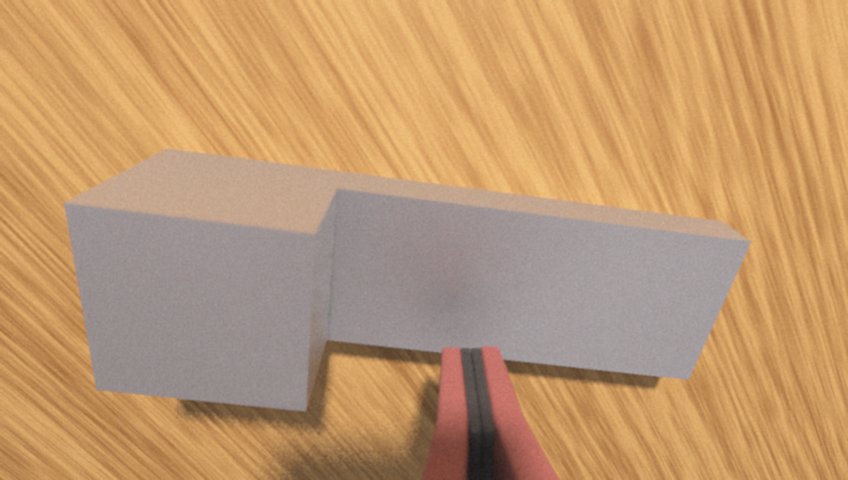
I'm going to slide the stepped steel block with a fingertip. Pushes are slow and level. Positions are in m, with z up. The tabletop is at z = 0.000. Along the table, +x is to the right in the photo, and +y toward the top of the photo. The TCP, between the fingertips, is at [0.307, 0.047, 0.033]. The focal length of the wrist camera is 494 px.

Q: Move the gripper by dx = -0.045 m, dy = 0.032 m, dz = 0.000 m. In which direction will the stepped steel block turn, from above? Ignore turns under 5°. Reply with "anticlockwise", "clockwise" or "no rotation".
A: no rotation
